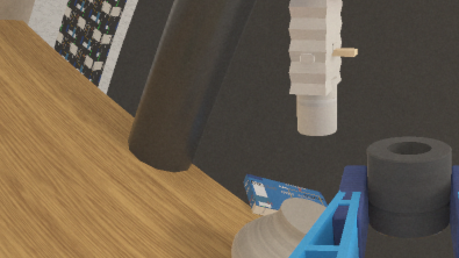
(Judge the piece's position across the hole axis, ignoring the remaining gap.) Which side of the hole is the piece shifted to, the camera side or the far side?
The far side, 16.5 mm.
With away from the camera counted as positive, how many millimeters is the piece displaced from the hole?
16.5 mm
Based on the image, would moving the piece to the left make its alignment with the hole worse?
Yes
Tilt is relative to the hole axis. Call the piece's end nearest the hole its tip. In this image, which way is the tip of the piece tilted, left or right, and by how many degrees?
Left, 1.9 degrees
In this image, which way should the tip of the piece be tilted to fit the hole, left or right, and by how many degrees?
Right, 1.9 degrees
